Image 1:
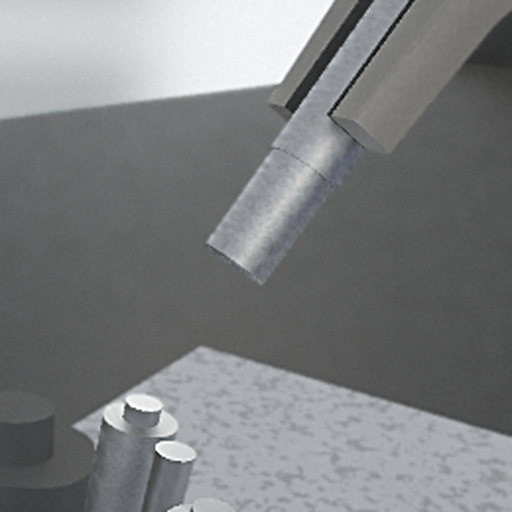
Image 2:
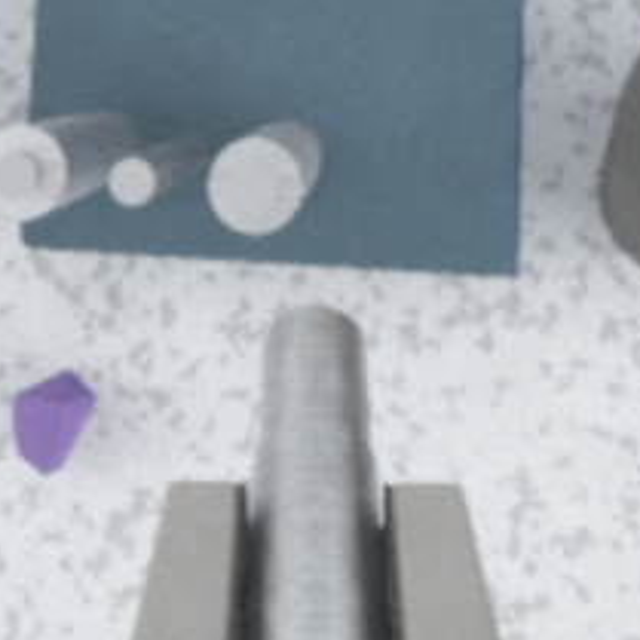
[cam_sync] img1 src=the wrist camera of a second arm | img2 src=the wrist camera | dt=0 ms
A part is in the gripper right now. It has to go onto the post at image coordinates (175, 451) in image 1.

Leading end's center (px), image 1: (233, 265)
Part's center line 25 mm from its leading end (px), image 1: (322, 141)
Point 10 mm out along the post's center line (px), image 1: (189, 395)
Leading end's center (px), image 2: (314, 345)
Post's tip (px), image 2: (132, 181)
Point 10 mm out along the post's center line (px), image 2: (116, 189)
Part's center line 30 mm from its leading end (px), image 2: (315, 556)
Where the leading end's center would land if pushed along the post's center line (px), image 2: (325, 307)
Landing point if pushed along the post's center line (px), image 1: (204, 379)
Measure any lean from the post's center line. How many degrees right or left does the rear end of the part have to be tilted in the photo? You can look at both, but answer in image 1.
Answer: 22.6° left.
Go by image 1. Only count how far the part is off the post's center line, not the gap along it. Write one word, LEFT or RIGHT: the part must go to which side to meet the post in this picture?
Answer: LEFT
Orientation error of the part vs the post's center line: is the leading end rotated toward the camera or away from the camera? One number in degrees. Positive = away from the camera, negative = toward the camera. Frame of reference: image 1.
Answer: -17.3
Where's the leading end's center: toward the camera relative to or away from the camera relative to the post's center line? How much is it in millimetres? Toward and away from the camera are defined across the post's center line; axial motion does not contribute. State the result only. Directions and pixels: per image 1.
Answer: Away, 32.8 mm
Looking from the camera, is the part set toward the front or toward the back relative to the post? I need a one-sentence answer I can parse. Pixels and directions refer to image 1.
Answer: It is set toward the back.
